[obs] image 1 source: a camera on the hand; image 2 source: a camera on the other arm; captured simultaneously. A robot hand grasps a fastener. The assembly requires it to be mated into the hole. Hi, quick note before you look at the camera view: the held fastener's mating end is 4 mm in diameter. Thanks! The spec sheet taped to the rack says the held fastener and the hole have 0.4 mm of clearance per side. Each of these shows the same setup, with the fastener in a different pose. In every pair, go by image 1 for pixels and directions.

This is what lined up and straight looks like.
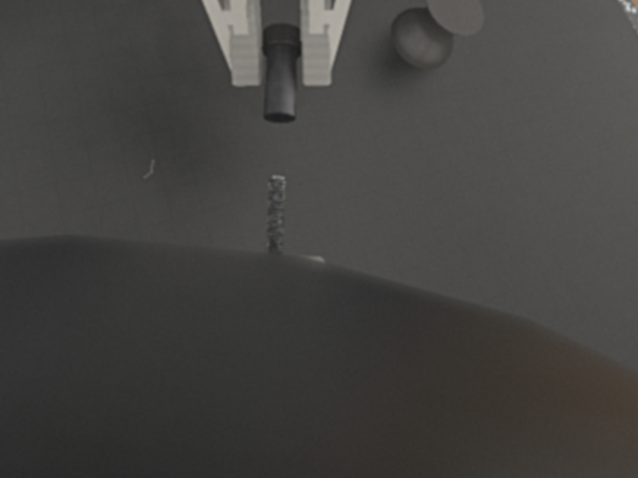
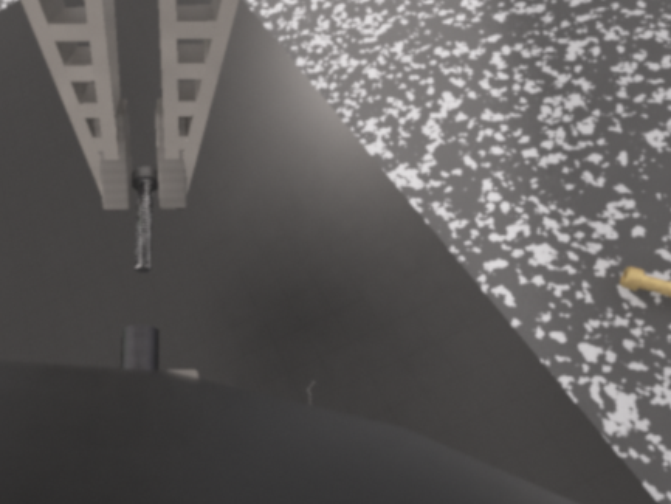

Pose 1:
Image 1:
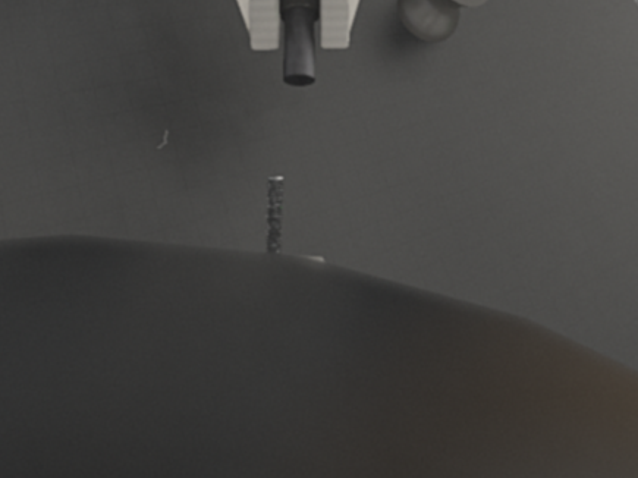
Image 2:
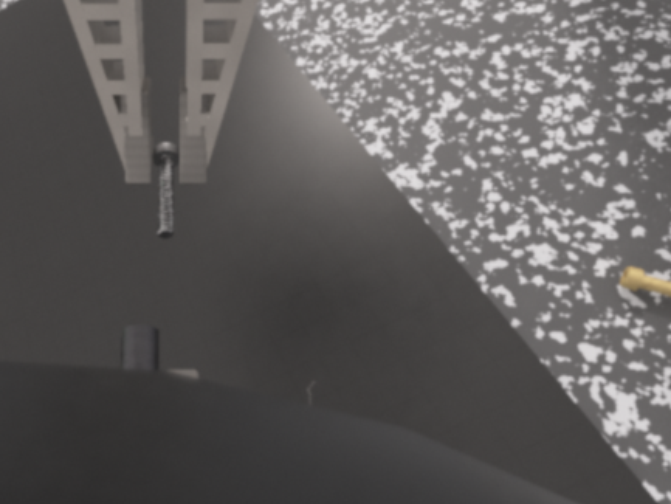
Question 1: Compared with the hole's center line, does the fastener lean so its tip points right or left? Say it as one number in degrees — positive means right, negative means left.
0

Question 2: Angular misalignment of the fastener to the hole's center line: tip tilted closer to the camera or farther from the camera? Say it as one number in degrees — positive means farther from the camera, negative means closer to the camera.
-4

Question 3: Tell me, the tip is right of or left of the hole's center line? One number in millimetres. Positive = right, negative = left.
-5.3
